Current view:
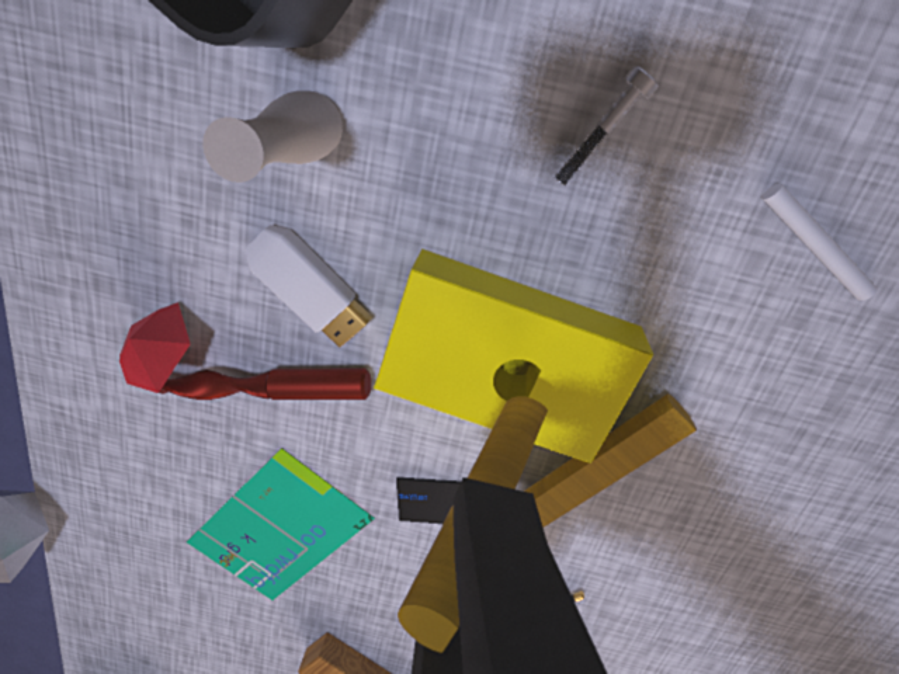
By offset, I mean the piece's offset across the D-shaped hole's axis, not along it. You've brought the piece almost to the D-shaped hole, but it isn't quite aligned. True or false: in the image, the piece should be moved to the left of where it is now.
True

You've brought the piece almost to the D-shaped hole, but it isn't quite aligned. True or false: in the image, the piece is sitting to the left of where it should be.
False

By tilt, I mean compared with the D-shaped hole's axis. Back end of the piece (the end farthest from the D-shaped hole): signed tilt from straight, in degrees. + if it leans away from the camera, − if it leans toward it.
7°

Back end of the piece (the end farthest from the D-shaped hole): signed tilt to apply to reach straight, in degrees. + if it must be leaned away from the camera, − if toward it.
-7°

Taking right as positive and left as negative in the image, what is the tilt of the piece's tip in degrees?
17°

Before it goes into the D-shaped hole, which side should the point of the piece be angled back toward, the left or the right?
It should be angled back toward the left.

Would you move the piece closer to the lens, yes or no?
Yes
